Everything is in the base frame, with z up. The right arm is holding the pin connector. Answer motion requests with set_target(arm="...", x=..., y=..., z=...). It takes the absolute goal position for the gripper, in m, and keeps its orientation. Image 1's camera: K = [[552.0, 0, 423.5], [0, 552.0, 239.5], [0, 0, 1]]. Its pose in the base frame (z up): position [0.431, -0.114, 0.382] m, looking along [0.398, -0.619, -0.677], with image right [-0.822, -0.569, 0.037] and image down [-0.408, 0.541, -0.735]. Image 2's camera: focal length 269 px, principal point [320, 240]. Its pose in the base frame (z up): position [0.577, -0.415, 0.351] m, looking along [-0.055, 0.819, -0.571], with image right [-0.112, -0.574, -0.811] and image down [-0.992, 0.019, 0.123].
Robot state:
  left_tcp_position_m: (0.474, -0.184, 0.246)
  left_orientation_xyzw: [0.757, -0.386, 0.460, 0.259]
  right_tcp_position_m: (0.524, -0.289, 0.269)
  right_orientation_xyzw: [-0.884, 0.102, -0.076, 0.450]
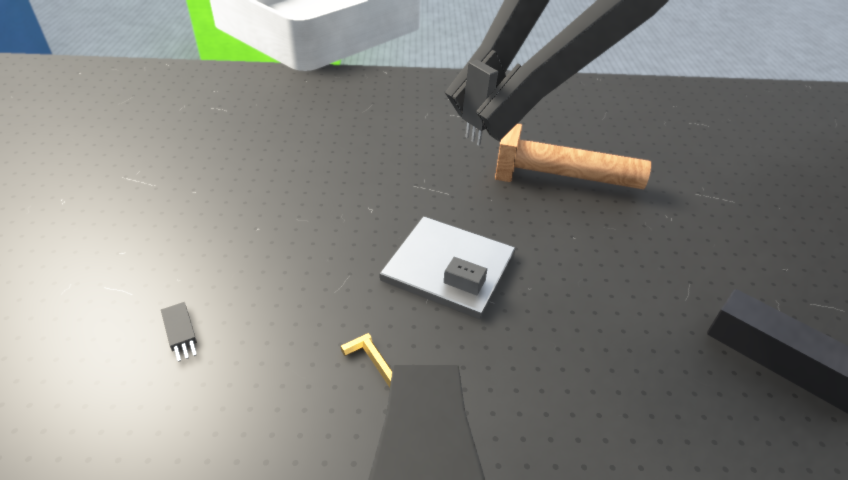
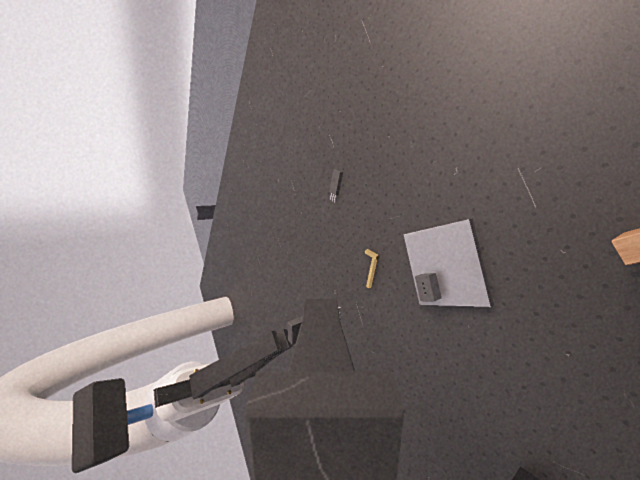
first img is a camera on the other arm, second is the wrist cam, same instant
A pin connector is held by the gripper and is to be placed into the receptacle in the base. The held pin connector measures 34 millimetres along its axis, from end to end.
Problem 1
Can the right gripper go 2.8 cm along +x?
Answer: set_target(arm="right", x=0.552, y=-0.289, z=0.269)

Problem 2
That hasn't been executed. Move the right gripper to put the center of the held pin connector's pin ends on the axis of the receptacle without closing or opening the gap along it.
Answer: set_target(arm="right", x=0.521, y=-0.292, z=0.269)
